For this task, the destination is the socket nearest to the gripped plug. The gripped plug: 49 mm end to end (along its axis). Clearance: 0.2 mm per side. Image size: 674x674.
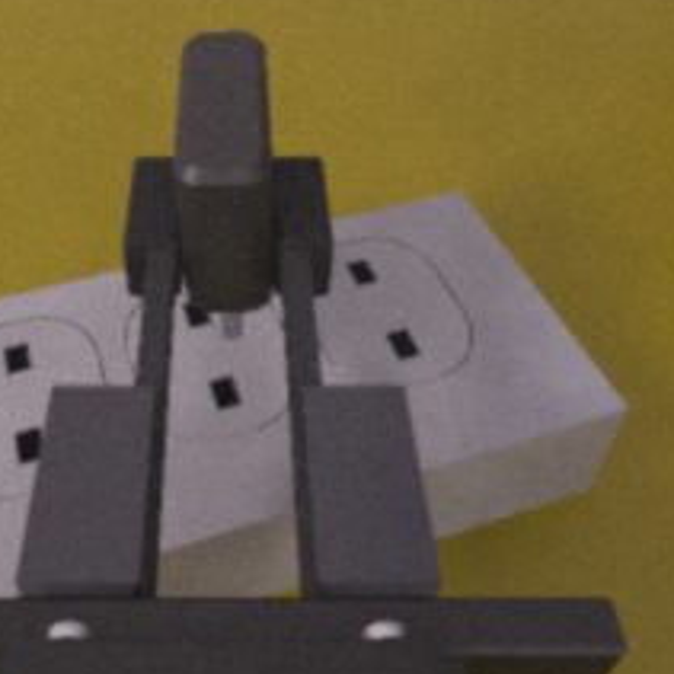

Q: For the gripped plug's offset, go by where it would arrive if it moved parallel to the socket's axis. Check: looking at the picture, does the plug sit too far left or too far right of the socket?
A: Too far right

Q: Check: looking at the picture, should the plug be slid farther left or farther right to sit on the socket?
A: Farther left

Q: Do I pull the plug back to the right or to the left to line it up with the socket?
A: left

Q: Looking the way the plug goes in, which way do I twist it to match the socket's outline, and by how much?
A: Counterclockwise, 17°

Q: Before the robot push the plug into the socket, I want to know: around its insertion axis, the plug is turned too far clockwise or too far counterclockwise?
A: Too far clockwise

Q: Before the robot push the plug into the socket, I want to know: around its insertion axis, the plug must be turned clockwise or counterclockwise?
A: Counterclockwise

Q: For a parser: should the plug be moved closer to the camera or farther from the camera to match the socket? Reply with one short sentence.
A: It should be moved closer to the camera.
